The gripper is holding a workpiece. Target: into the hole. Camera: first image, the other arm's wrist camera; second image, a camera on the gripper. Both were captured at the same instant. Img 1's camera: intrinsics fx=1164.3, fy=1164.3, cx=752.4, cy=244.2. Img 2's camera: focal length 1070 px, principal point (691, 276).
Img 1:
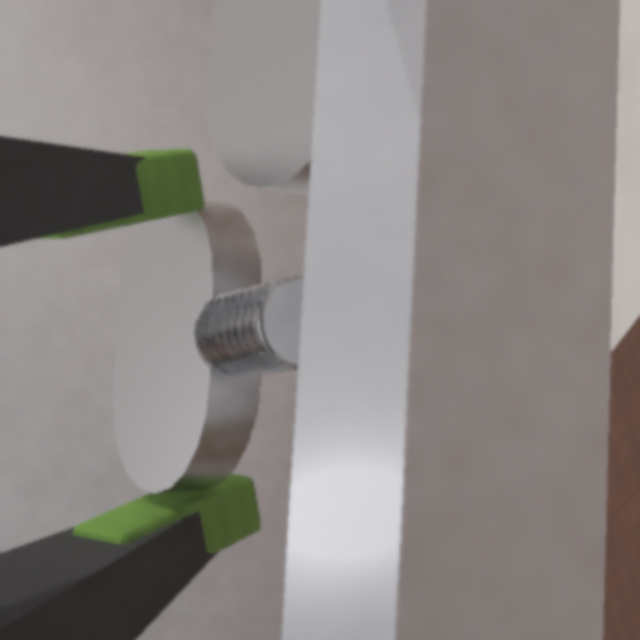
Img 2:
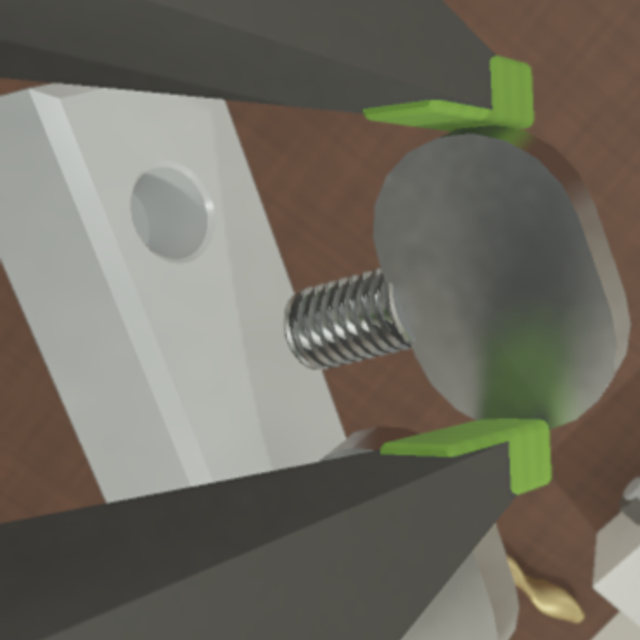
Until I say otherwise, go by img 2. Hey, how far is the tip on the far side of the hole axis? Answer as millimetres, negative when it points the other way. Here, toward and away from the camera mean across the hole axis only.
4.0
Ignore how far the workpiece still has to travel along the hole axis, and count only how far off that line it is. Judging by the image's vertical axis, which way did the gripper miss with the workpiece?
Down
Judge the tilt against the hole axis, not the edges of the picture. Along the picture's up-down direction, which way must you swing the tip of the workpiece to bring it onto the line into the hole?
Upward
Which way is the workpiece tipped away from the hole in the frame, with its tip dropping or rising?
dropping
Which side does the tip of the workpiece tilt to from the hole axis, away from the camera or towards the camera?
towards
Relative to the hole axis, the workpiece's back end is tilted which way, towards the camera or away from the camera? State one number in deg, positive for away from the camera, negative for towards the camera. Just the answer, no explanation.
6
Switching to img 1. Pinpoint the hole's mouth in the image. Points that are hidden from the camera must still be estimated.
(374, 491)
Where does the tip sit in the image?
(304, 321)
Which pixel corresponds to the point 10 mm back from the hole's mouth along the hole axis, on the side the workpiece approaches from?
(308, 486)
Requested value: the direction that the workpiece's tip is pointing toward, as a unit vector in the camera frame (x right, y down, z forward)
[0.77, -0.14, -0.62]
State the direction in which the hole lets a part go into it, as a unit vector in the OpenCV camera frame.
[0.84, -0.06, -0.53]
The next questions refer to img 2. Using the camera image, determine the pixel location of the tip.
(309, 330)
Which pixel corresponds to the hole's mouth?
(174, 212)
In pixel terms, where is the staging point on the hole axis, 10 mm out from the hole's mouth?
(239, 199)
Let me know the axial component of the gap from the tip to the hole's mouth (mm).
12.8 mm
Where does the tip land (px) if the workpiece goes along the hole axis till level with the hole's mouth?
(226, 341)
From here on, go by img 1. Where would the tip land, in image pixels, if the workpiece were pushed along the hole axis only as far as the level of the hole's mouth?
(386, 318)
